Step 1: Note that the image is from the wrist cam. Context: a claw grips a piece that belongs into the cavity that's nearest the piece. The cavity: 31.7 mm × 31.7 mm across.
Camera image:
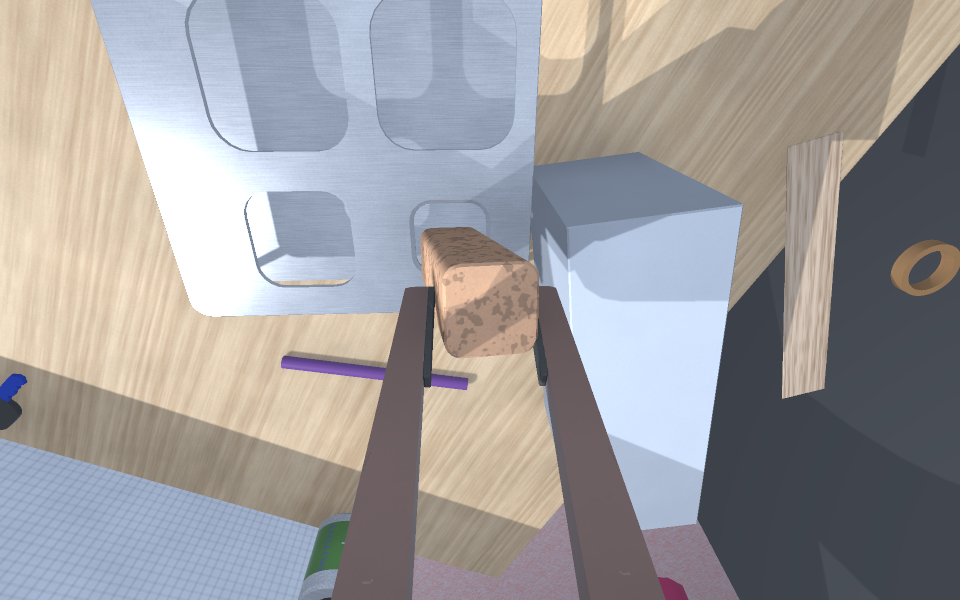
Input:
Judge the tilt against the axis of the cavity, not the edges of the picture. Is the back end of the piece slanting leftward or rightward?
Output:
It slants rightward.

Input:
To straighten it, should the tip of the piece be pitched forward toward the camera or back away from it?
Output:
The tip should be pitched forward toward the camera.

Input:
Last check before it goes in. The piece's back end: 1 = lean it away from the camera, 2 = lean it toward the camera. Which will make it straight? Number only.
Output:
1

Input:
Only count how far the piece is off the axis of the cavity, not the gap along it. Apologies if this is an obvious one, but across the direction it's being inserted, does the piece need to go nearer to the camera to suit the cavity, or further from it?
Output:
nearer

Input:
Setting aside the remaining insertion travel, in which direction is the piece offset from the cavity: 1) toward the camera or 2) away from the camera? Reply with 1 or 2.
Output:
2

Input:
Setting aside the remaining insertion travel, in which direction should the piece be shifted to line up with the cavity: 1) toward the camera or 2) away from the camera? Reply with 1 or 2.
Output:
1
